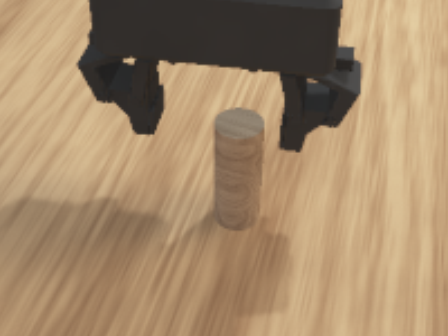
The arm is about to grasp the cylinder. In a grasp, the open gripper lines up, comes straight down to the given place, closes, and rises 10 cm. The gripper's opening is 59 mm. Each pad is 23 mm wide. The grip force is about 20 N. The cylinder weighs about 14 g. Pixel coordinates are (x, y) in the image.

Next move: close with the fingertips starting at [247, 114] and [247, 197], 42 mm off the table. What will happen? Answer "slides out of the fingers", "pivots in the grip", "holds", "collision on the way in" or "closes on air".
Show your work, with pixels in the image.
Way in: clear.
The fingers overlap it by 14 mm from their tips.
Width at the pads: 23 mm
Once gripped, the pads press on it head-on.
Weight: about 14 g
Center of mass: [238, 170], 3 mm horizontally from the middle of where it's gripped
The pads can hold that.
Answer: holds
